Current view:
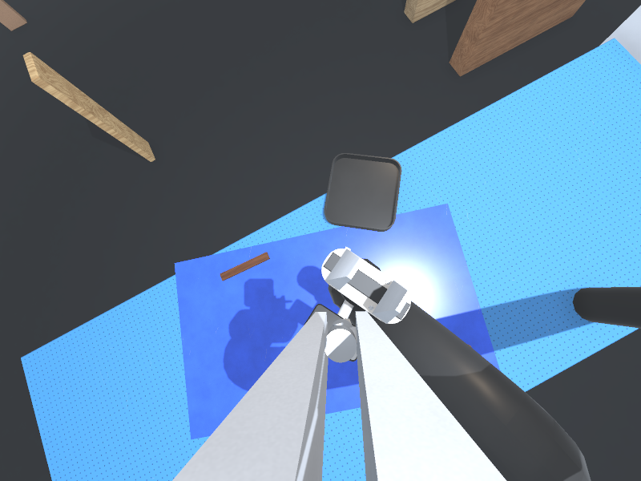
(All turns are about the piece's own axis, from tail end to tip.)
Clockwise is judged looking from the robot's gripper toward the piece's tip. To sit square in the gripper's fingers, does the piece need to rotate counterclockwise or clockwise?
Clockwise
